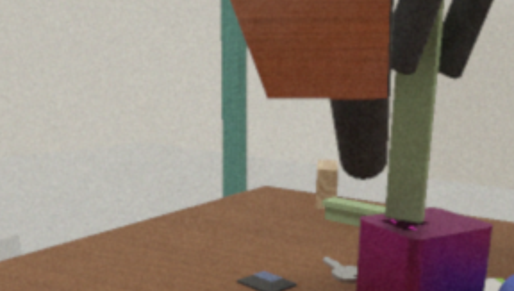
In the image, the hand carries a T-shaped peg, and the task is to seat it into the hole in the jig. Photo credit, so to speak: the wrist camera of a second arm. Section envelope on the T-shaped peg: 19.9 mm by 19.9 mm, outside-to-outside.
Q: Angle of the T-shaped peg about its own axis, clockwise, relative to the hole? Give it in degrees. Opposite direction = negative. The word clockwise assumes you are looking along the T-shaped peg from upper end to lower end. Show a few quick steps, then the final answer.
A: Across its lower end, its midline runs from [392, 214] to [425, 219]
Matched to the hole, that would run from [397, 213] to [420, 221]
So it's rolled about 27° anticlockwise
Answer: -27

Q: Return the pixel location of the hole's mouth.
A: [408, 223]

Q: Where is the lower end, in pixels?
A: [408, 216]

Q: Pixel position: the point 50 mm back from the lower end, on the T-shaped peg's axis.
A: [417, 121]

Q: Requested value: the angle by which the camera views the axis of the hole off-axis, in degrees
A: 75°

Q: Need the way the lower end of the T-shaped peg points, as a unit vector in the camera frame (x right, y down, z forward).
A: [-0.06, 0.96, 0.27]

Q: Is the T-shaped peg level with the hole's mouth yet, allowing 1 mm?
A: yes

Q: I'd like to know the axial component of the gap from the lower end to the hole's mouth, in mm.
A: 0.6 mm

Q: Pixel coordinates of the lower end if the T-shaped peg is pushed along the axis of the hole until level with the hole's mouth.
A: [408, 218]

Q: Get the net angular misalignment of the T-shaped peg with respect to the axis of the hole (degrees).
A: 0°
